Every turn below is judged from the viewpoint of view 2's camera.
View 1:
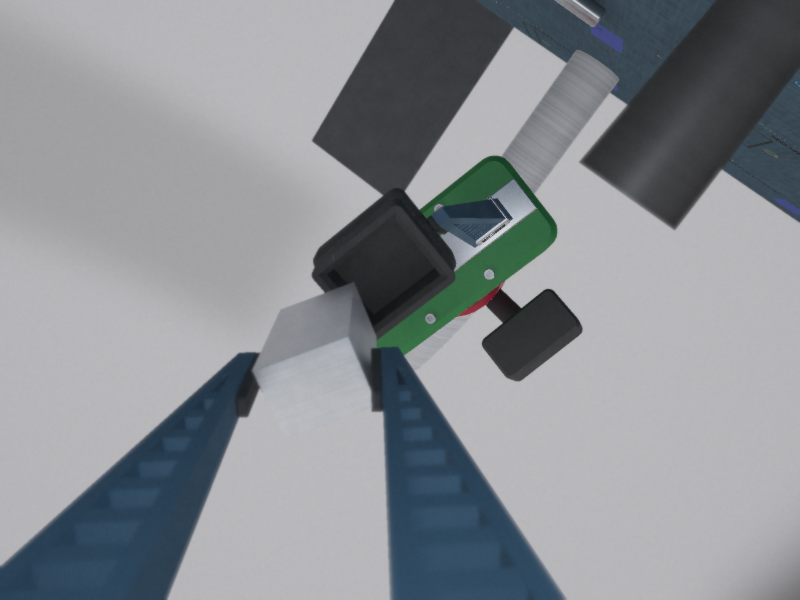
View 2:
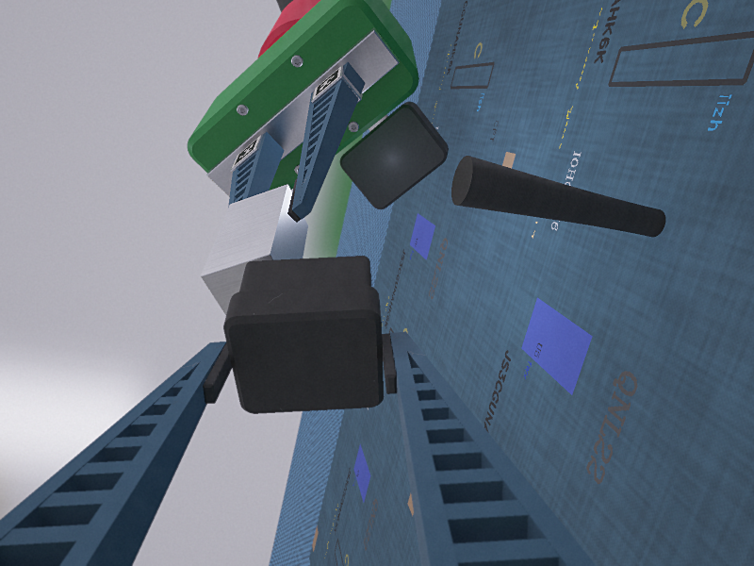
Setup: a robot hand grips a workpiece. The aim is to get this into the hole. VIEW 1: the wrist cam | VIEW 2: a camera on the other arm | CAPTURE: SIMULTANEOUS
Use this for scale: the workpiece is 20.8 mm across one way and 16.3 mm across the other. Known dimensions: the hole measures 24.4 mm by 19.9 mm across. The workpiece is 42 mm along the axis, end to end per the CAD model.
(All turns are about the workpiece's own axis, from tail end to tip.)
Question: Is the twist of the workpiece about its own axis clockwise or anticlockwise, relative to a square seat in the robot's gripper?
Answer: clockwise
